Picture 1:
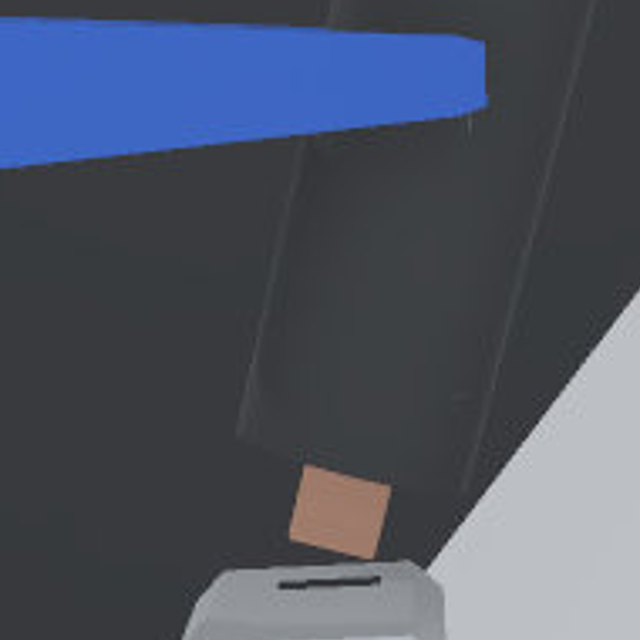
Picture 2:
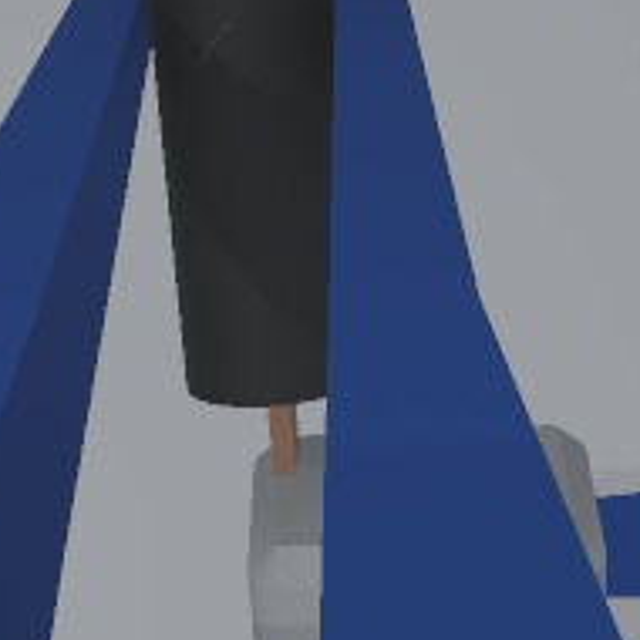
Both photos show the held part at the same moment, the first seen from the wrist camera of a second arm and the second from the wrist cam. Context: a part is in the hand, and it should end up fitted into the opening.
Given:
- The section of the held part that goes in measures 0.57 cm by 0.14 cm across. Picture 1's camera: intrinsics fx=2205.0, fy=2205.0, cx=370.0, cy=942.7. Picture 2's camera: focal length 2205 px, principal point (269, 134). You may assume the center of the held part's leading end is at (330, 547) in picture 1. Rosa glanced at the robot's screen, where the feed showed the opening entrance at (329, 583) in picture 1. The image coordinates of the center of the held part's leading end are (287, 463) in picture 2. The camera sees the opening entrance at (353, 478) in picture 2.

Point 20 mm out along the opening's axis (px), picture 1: (307, 251)
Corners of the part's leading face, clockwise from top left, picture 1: (288, 534), (373, 556), (373, 560), (287, 538)
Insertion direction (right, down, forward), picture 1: [0.06, 0.92, 0.39]
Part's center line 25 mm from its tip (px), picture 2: (249, 72)
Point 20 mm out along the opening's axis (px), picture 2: (335, 195)
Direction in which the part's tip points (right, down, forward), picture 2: [0.09, 0.99, 0.12]
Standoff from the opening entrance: 1 mm
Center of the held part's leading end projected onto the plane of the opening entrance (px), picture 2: (288, 480)
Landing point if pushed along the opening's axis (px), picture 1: (332, 567)
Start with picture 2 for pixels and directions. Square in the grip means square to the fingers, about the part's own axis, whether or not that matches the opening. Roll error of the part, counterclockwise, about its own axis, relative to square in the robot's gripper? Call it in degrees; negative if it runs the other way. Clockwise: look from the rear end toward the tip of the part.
0
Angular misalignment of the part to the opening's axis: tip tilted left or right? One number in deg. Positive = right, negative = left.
1
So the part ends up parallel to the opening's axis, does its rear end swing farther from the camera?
No
